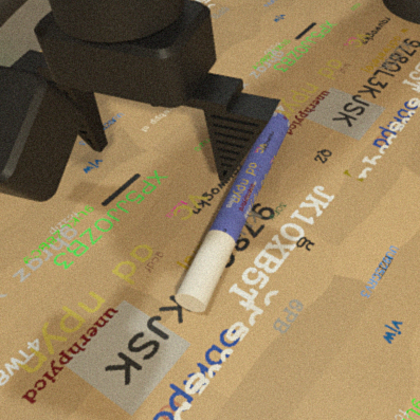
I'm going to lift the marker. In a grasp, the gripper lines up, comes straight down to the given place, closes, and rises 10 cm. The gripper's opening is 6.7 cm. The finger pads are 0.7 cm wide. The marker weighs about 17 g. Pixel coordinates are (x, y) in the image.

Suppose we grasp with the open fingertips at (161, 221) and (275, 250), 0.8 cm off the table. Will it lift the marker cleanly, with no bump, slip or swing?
Yes.
